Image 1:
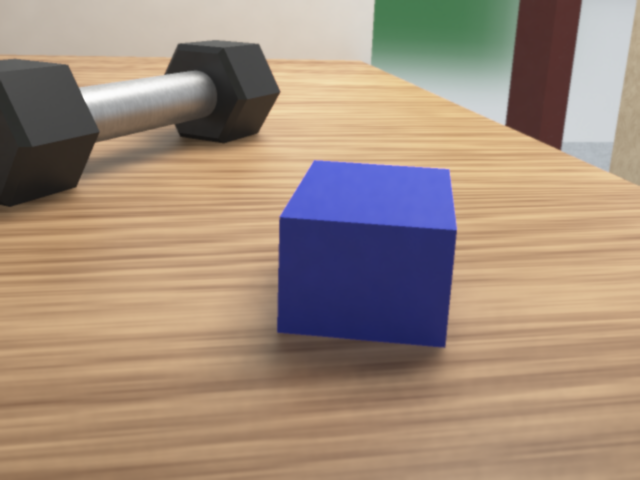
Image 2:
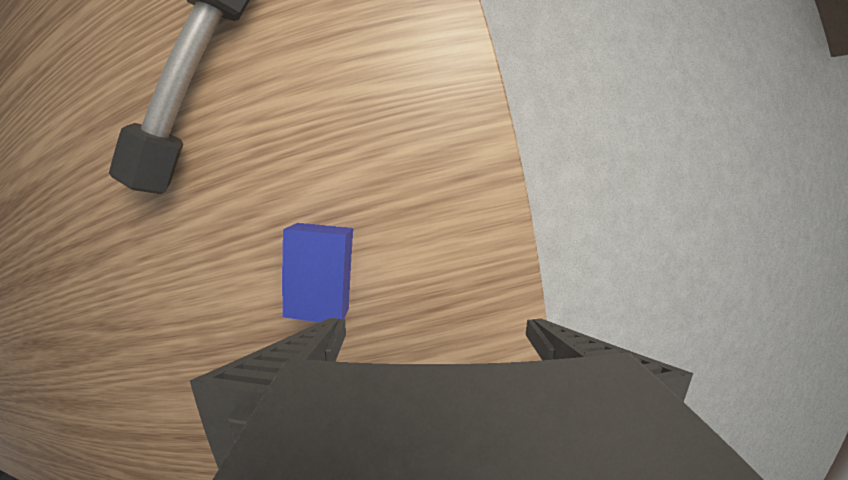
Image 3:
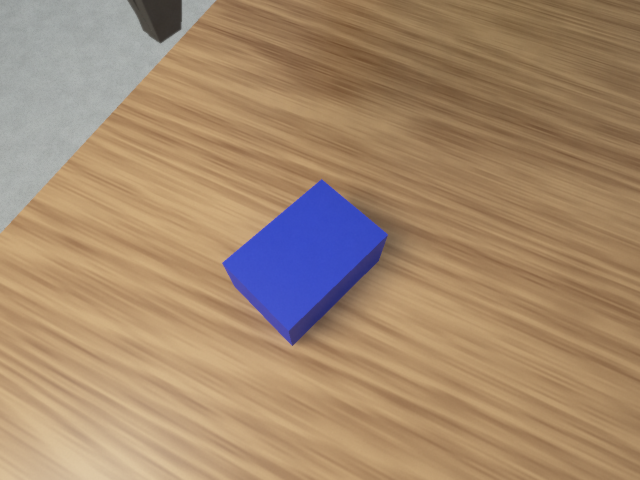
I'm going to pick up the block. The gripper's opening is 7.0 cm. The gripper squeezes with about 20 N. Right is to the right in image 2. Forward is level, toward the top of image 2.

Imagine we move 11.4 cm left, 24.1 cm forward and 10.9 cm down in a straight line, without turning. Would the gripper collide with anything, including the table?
Yes.
